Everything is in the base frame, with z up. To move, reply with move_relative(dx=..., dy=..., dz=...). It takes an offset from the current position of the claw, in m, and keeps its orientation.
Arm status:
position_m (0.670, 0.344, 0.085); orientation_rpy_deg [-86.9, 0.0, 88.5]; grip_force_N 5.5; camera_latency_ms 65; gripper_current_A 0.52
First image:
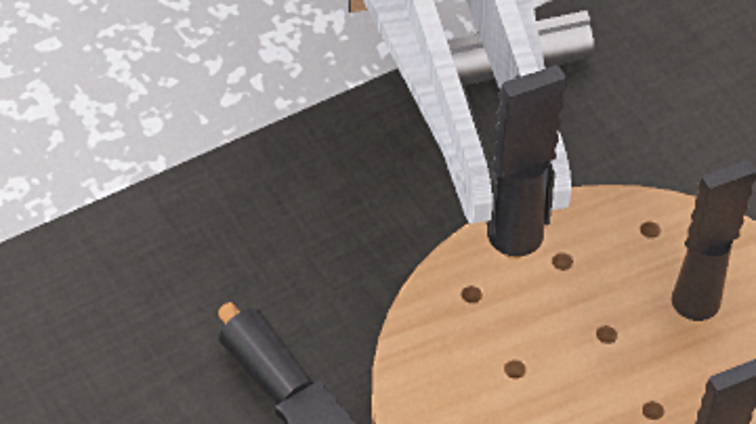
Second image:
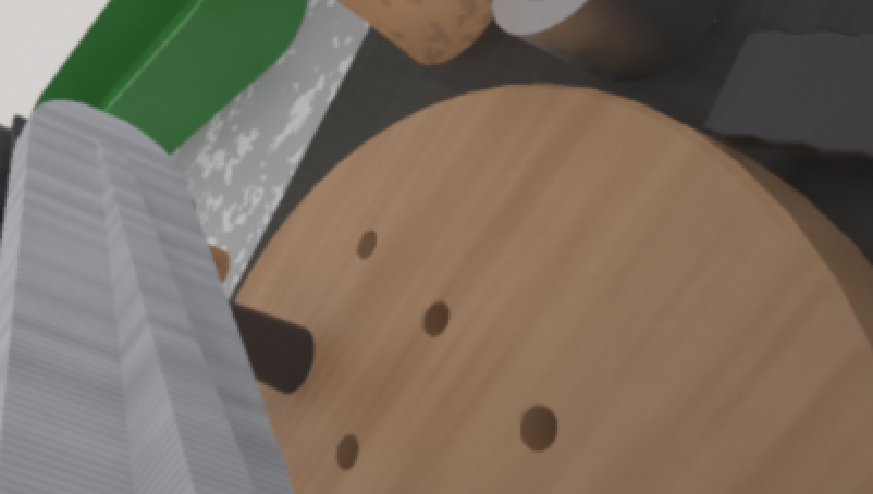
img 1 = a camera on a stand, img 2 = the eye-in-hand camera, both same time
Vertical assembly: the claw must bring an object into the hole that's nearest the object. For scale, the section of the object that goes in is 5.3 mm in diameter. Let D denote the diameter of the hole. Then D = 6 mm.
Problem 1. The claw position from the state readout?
(0.670, 0.344, 0.085)

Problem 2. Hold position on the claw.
move_relative(dx=0.000, dy=0.000, dz=0.000)

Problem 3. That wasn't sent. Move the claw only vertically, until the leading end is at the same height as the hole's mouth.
move_relative(dx=0.000, dy=0.000, dz=-0.052)
